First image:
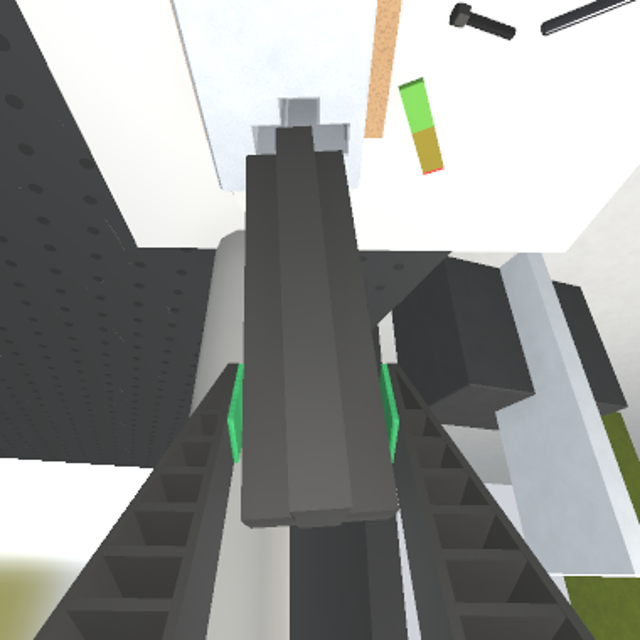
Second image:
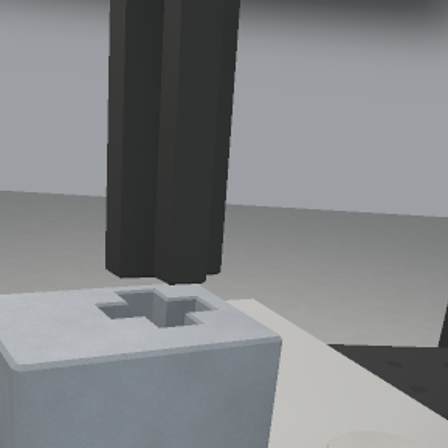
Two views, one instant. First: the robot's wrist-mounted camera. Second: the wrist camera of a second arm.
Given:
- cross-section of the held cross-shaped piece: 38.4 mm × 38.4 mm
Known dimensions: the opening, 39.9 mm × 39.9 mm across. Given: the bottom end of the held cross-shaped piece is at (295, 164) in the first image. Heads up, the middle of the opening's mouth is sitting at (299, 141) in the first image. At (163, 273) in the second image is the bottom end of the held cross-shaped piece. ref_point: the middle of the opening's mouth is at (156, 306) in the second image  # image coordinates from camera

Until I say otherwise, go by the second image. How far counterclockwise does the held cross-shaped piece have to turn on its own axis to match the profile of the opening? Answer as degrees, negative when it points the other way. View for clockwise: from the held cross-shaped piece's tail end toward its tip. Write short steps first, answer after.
Across its tip, its midline runs from (114, 275) to (209, 271)
Matched to the opening, that would run from (115, 275) to (208, 271)
So it's rolled about 1° clockwise
Answer: 1

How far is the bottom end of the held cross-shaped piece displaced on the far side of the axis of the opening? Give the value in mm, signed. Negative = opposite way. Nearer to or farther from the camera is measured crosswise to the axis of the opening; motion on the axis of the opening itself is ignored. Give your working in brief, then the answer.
The second image: tip at (163, 273), opening at (156, 306)
The first image: tip at (295, 164), opening at (299, 141)
Let g be the gap along the axis, d the offset away from the second image's camera, and s the offset to the right in the second image
s ≈ 1.6 mm
In the second image it looks 12.0 mm out along the axis: 0.95 g + 0.31 d = 12.0
In the first image it looks -1.8 mm across the axis (right is positive): 0.93 d - 0.38 s = -1.8
Solving: g = 13.0 mm, d = -1.3 mm
Answer: -1.3

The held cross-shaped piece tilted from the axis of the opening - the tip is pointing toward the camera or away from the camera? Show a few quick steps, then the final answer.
If it were straight, the held cross-shaped piece would be seen about 75° from end-on
It's seen about 79° from end-on
Its tail end leans 79 - 75 = 4° away from the camera, so its tip points toward the camera
Answer: Toward

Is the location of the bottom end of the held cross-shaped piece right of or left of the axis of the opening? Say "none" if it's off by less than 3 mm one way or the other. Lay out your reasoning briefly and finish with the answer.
Tip at (163, 273), opening at (156, 306)
Gap along the axis ≈ 13.0 mm
Pushed straight in, it lands at (161, 308)
Its miss has a component of 4.4 px right
Scale that way ≈ 2.77 px/mm
Offset = 4.4 / 2.77 = 1.6 mm
Answer: none

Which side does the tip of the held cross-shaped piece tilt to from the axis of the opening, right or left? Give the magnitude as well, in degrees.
1° right
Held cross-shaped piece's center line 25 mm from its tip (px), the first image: (298, 209)
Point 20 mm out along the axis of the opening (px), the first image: (299, 174)
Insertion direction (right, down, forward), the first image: [0.01, -0.84, 0.55]
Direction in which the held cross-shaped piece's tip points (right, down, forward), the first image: [-0.06, -0.84, 0.53]
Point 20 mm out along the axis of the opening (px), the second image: (160, 252)
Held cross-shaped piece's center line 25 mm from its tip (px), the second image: (166, 200)
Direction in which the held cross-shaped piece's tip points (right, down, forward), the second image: [-0.06, 0.94, 0.33]
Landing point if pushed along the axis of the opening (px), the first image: (295, 143)
